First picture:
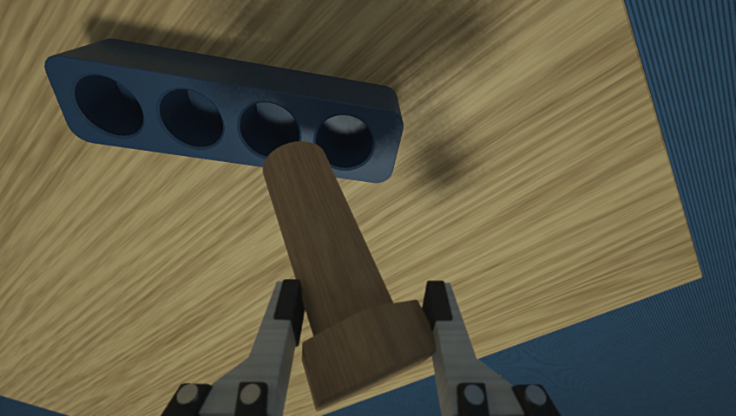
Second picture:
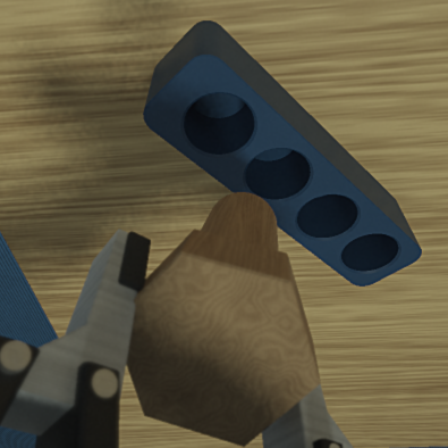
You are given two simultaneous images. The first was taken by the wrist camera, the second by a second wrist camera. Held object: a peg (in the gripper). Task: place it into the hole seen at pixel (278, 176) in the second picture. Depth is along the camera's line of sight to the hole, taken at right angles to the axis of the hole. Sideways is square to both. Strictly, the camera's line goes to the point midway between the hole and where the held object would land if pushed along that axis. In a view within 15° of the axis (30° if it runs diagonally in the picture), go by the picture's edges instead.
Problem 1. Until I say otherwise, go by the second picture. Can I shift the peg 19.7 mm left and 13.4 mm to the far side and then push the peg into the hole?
No. That move goes the wrong way. Tilt the peg's rear end 3° right and 30° to the far side, pivoting on its leading end. Shift the peg 19.7 mm right and 13.4 mm to the far side. Then push it straight in.
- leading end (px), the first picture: (295, 165)
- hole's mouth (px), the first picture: (269, 132)
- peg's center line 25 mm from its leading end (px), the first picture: (311, 208)
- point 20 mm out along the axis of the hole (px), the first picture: (260, 148)
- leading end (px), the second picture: (242, 225)
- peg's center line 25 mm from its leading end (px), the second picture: (237, 245)
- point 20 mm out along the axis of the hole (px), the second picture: (283, 202)
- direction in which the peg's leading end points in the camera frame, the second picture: [0.14, -0.16, 0.98]
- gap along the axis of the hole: 45.7 mm
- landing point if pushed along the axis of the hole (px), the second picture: (237, 161)
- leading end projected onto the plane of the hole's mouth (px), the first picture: (309, 125)
